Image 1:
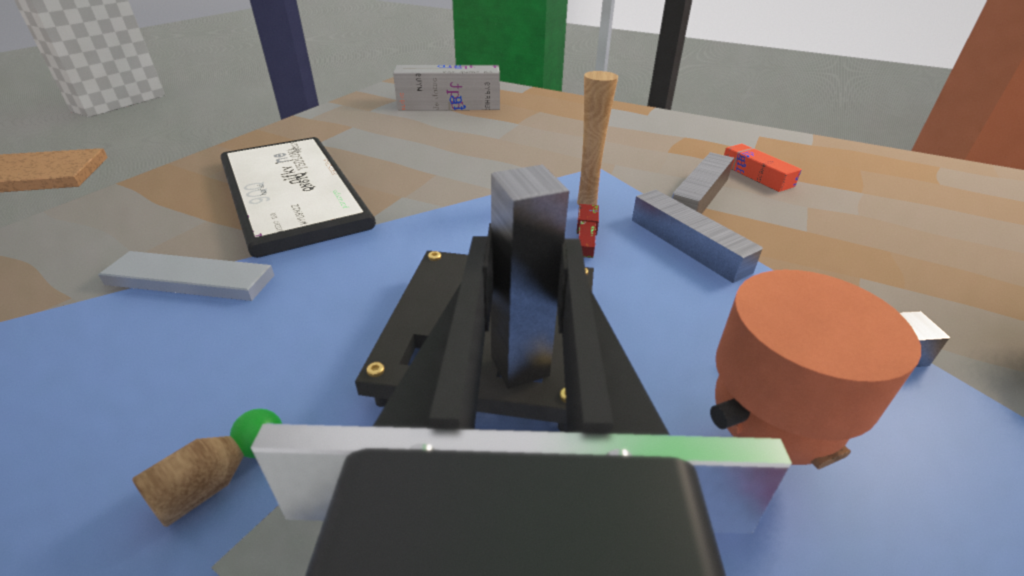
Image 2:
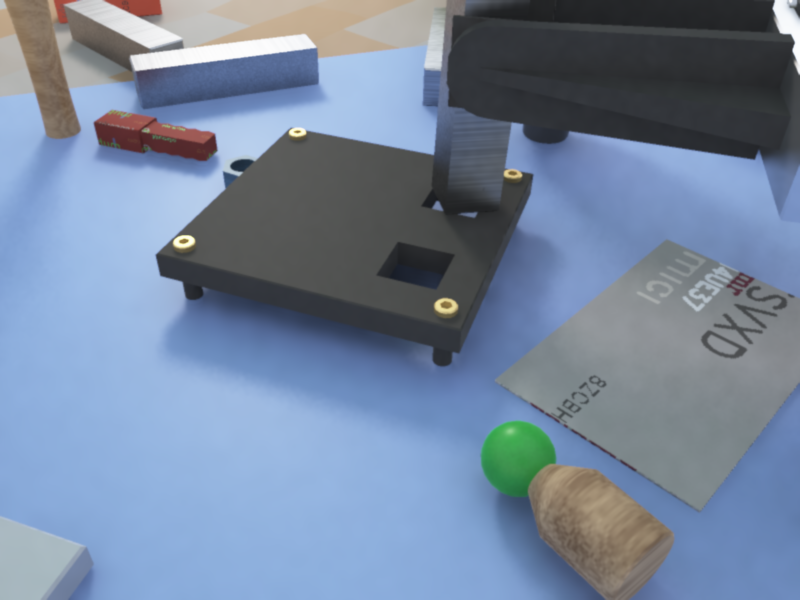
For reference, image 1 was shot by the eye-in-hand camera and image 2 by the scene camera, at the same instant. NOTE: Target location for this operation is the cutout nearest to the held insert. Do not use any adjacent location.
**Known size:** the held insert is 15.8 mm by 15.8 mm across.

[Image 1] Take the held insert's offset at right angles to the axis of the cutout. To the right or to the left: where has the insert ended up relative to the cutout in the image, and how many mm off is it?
To the left, 0.8 mm
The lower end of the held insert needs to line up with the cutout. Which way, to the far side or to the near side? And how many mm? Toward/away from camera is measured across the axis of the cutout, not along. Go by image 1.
2.6 mm to the far side
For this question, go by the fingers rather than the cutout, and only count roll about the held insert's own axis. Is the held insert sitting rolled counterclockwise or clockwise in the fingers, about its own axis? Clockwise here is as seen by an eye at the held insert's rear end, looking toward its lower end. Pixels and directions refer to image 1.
counterclockwise
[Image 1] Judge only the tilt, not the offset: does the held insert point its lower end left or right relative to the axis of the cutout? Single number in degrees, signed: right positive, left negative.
-1
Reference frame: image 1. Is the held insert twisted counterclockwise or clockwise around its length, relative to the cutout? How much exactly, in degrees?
32 deg counterclockwise
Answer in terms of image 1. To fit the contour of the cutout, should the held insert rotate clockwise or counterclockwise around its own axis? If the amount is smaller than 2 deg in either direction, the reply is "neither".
clockwise
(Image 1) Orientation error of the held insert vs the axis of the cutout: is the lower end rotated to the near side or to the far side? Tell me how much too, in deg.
1 deg to the far side
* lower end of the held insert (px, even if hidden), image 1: [519, 367]
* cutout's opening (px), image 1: [522, 363]
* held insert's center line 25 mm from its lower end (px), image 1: [522, 315]
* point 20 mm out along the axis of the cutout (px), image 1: [523, 321]
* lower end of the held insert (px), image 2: [464, 199]
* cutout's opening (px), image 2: [455, 198]
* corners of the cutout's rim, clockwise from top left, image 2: [437, 179], [489, 190], [474, 217], [420, 206]
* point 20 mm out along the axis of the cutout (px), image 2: [460, 135]
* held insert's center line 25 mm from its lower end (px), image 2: [473, 119]
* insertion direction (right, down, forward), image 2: [-0.02, 0.78, 0.63]
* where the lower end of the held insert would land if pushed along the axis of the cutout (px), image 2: [464, 200]
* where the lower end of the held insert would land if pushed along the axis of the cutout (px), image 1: [519, 368]
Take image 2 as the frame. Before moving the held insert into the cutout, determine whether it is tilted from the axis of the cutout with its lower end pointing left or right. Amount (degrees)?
1 deg left
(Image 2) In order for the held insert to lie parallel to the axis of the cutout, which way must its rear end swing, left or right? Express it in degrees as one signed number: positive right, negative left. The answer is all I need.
-1
